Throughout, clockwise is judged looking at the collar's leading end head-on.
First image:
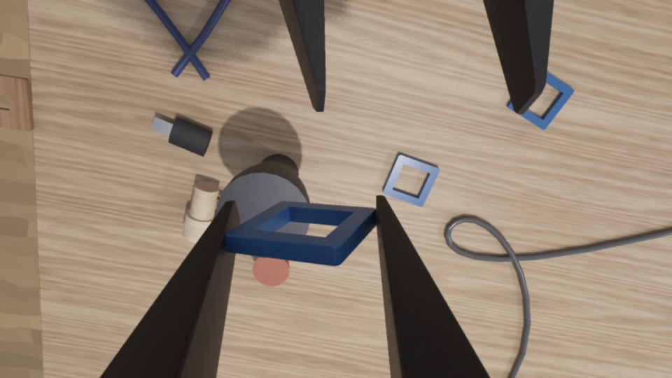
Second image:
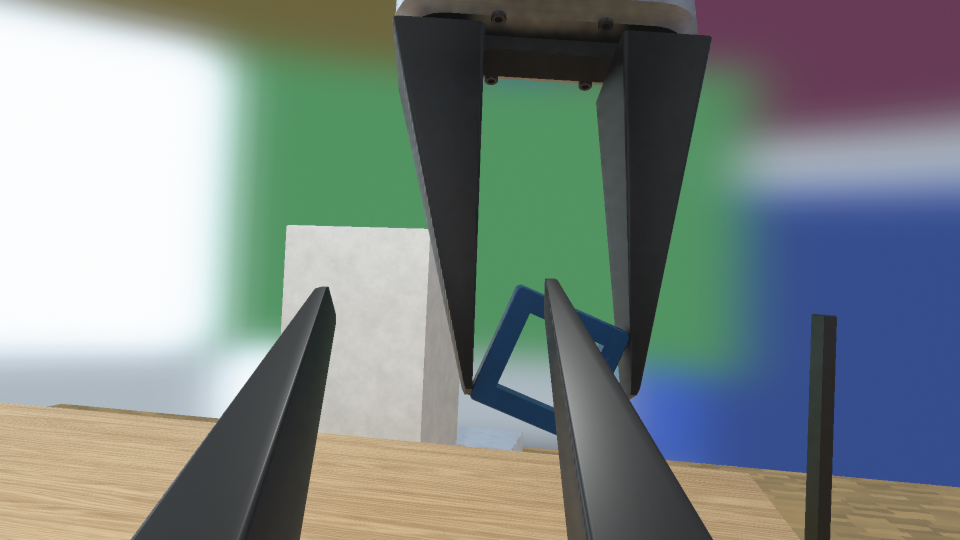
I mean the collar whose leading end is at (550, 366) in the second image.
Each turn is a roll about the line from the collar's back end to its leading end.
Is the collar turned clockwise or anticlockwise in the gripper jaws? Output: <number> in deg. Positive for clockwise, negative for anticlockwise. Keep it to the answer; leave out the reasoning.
21
